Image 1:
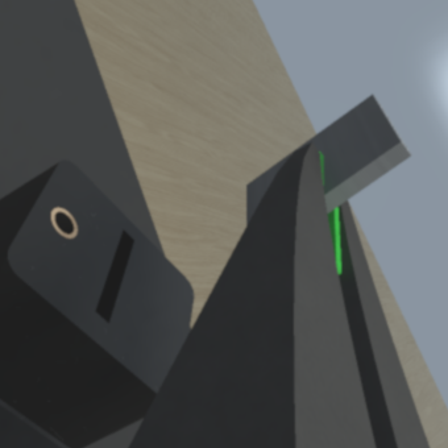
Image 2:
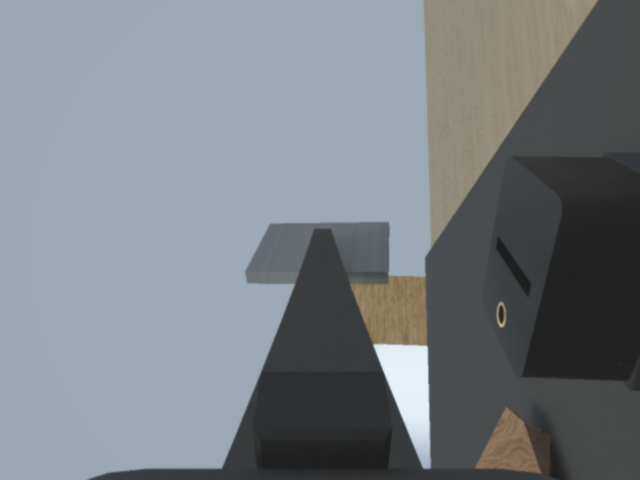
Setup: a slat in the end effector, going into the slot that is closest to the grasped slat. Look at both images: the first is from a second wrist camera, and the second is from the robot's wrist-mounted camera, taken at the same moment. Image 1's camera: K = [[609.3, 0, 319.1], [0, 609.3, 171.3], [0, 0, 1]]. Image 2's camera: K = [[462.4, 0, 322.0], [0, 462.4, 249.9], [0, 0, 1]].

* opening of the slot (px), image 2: (511, 264)
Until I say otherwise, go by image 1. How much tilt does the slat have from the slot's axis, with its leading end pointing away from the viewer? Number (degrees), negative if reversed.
-2
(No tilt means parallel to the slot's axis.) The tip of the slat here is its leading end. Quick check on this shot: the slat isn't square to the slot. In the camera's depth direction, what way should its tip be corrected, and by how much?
Away from the camera, 2°
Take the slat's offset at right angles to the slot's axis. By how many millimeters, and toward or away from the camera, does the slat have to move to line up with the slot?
1 mm toward the camera.
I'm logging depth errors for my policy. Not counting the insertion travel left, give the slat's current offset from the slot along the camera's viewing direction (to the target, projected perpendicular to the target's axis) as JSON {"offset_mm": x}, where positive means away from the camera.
{"offset_mm": 1}
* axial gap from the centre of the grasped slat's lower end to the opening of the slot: 43 mm
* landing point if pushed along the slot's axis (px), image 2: (516, 253)
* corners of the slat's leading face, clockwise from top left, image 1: (245, 185), (255, 195), (257, 261), (246, 249)
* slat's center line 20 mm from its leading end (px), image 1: (310, 178)
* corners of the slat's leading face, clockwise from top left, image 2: (389, 221), (389, 232), (388, 284), (388, 272)
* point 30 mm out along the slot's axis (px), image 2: (424, 261)
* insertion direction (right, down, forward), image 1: [-0.85, 0.48, 0.21]
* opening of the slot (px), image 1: (116, 272)
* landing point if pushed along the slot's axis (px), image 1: (127, 288)
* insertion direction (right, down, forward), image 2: [1.00, 0.02, -0.05]
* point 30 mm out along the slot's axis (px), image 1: (202, 224)
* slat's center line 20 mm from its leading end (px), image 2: (330, 250)
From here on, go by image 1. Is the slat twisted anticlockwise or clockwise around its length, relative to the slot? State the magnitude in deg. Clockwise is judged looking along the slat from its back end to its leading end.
3° clockwise
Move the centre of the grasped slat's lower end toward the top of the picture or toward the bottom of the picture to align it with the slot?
up
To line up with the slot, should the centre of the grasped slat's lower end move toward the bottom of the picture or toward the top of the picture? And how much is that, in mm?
6 mm up
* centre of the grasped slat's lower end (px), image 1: (251, 220)
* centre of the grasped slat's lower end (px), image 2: (388, 250)
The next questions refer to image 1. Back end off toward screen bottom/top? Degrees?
Toward screen top, 6°
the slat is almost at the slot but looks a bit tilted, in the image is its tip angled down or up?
its tip is angled down.
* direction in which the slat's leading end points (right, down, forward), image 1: [-0.80, 0.57, 0.17]
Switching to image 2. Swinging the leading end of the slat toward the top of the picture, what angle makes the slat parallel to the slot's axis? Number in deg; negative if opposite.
-1
